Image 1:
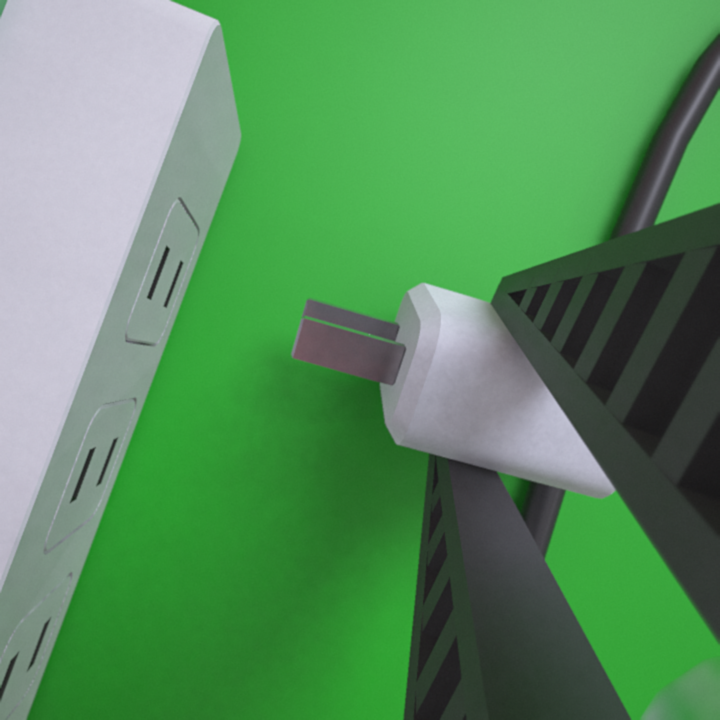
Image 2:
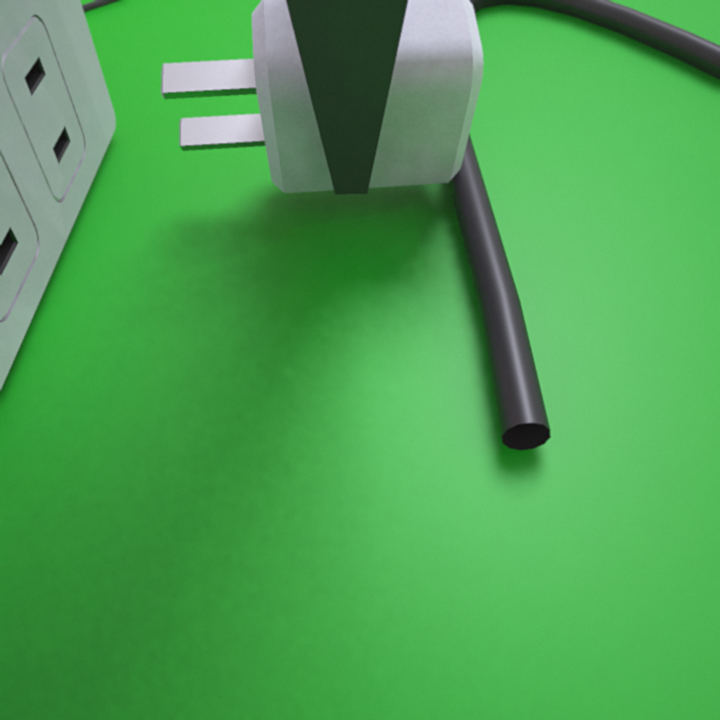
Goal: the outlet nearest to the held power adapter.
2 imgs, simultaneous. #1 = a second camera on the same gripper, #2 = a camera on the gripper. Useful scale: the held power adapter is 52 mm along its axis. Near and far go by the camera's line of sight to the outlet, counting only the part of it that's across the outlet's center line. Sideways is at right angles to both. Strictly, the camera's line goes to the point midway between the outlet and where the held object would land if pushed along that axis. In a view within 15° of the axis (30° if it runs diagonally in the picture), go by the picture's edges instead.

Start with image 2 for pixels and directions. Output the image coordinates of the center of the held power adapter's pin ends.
(171, 109)
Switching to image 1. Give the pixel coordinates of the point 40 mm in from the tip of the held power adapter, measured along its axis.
(537, 393)
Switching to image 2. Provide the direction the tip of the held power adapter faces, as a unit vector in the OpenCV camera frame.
[-1.00, 0.08, -0.05]
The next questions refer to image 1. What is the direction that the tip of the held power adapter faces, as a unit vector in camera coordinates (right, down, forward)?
[-0.96, -0.27, -0.10]
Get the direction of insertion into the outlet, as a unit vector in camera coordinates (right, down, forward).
[-0.93, -0.34, -0.11]
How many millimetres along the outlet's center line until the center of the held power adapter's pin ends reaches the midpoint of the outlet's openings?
21.3 mm
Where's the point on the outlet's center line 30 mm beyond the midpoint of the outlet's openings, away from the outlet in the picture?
(351, 346)
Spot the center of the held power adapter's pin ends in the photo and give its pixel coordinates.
(299, 325)
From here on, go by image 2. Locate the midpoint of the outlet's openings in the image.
(49, 111)
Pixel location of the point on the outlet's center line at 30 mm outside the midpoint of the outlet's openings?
(220, 108)
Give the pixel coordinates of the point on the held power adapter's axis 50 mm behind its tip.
(452, 93)
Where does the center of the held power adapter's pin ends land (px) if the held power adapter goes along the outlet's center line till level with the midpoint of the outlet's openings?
(50, 111)
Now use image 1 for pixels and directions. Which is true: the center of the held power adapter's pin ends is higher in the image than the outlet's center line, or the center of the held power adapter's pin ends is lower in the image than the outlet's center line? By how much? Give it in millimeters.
Higher, 0.3 mm
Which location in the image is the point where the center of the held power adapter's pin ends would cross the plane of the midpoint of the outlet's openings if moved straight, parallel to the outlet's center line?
(167, 277)
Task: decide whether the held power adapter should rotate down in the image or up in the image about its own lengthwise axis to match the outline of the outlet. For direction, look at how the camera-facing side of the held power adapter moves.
Up
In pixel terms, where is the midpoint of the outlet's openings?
(166, 278)
